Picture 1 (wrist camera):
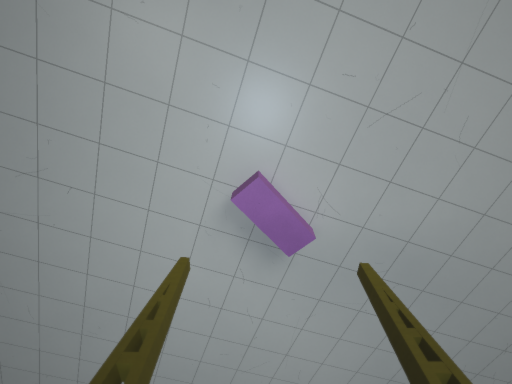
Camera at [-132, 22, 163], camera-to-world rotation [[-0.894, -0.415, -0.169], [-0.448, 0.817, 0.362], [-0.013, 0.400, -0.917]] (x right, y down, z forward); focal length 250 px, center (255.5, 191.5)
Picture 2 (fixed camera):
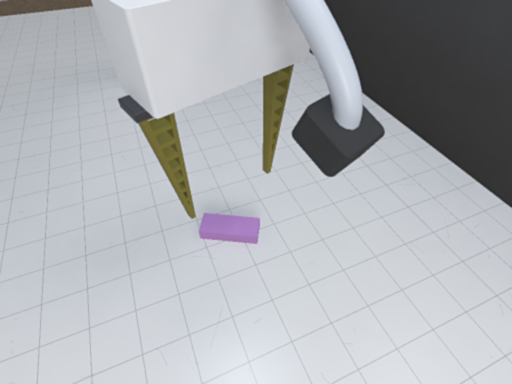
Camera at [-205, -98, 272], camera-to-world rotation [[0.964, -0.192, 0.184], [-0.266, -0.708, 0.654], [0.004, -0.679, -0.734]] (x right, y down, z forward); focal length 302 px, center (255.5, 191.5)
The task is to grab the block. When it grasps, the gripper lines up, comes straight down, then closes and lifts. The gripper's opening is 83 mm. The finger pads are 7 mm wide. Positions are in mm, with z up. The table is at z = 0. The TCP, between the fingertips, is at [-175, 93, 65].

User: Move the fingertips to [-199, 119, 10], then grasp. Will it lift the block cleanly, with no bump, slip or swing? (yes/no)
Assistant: no

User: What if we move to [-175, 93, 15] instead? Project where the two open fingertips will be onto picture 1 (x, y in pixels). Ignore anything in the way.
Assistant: [208, 214] and [331, 218]

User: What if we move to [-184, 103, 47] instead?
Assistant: [205, 260] and [348, 264]
